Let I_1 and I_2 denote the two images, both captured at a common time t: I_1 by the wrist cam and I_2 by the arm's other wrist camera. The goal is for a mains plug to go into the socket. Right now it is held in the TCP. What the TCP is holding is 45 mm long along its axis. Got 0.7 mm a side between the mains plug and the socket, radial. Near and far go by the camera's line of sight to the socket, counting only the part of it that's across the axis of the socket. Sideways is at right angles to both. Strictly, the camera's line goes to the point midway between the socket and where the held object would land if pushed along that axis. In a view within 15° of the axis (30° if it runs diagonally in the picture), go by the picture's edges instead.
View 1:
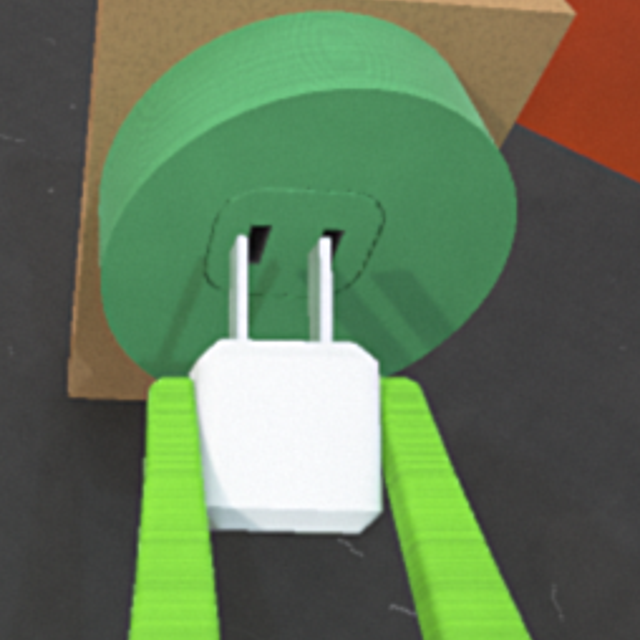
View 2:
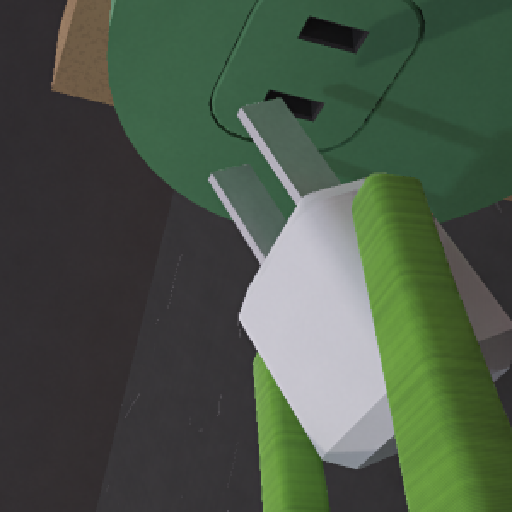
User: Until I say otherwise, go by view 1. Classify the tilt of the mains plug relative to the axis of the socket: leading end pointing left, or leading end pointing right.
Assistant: Right
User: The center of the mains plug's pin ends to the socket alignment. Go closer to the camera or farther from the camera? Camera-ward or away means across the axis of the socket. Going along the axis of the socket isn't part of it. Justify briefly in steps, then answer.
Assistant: View 1: leading end at [278, 243], socket at [291, 247]
View 2: leading end at [242, 138], socket at [311, 72]
Let g be the gap along the axis, d the offset away from view 1's camera, and s the offset to the right in view 1
s ≈ -1.8 mm
In view 1 it looks -1.1 mm out along the axis: 0.66 g + 0.75 d + 0.01 s = -1.1
In view 2 it looks -9.9 mm across the axis (right is positive): 1.0 d + 0.06 s = -9.9
Solving: g = 9.5 mm, d = -9.8 mm
So: Farther
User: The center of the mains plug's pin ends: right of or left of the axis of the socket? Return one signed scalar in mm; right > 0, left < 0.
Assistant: -1.8
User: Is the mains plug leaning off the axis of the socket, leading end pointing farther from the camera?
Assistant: No
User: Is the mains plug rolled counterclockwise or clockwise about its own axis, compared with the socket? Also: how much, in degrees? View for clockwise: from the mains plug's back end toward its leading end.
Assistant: Counterclockwise, 4 deg
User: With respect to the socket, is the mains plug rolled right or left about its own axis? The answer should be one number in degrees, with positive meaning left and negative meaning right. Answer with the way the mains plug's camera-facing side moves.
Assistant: 4
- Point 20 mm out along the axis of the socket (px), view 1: [312, 329]
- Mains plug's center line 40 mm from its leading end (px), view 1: [280, 498]
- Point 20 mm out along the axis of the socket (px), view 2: [322, 179]
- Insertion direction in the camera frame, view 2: [0.07, -0.83, 0.55]
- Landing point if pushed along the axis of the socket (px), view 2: [240, 91]
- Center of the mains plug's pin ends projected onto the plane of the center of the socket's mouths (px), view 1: [269, 206]
